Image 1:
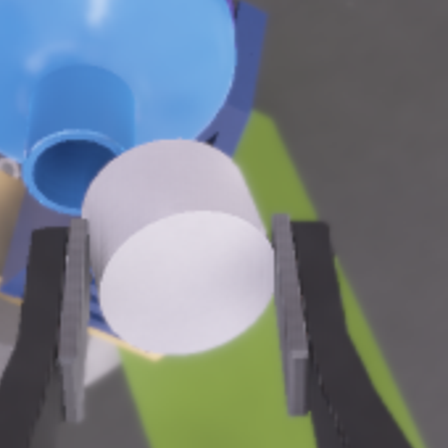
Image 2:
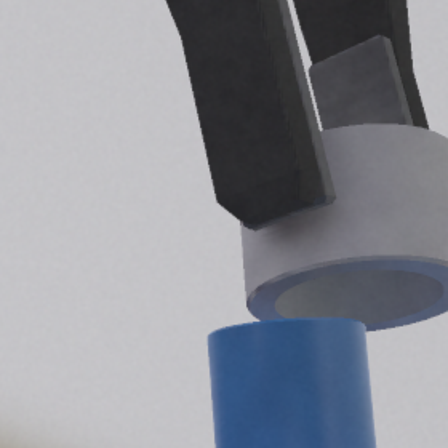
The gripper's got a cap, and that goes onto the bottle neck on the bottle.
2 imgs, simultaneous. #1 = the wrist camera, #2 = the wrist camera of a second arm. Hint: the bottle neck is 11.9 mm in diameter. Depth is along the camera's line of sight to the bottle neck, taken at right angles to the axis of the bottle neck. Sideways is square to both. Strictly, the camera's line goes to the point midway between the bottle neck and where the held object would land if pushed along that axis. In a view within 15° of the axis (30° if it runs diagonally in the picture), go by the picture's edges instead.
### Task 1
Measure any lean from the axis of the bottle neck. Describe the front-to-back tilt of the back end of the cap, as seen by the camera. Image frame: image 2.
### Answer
Leaning away from the camera

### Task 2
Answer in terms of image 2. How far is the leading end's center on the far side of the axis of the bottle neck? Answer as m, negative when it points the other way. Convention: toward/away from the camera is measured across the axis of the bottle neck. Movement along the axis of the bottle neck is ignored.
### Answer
+0.0072

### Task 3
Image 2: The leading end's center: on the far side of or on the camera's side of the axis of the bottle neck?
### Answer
Far side

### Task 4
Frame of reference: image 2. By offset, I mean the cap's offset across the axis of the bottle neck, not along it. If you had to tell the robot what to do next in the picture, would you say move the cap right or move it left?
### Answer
I'd say move it left.

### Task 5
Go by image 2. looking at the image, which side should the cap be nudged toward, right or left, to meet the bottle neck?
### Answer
left
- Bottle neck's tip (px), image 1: (78, 174)
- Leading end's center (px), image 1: (164, 207)
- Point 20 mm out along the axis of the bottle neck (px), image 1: (69, 317)
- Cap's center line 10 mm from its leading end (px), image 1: (184, 268)
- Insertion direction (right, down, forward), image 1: [0.00, -0.57, 0.82]
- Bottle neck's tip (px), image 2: (283, 329)
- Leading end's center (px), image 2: (356, 299)
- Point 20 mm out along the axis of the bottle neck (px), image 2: (264, 103)
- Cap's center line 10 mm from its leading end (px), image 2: (345, 198)
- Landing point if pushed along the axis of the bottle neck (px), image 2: (360, 335)
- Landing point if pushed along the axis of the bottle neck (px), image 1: (164, 187)
